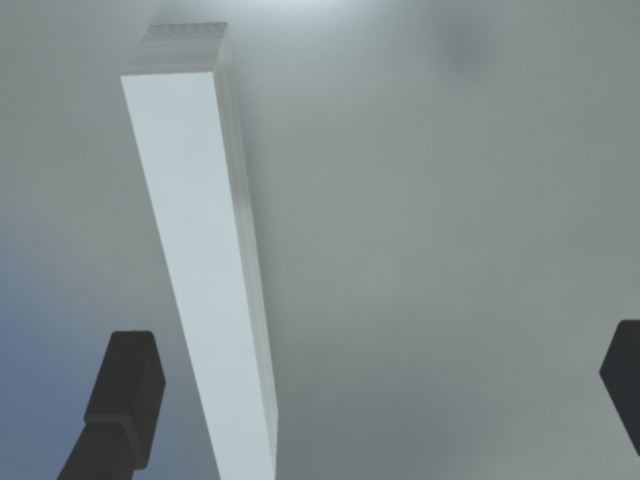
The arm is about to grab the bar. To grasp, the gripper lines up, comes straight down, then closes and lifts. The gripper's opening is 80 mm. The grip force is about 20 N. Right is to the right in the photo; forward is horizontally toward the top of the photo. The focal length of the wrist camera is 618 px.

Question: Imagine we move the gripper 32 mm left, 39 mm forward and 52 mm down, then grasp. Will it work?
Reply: Yes

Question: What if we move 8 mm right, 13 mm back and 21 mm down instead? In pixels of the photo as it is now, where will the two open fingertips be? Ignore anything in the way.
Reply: (224, 322) and (591, 314)

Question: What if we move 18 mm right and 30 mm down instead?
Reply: (270, 250) and (637, 242)

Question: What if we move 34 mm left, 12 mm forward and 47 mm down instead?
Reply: (39, 164) and (393, 156)

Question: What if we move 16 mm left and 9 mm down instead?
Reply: (87, 322) and (508, 312)

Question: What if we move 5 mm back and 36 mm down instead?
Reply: (193, 252) and (541, 244)

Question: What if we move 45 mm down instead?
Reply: (196, 210) and (534, 203)
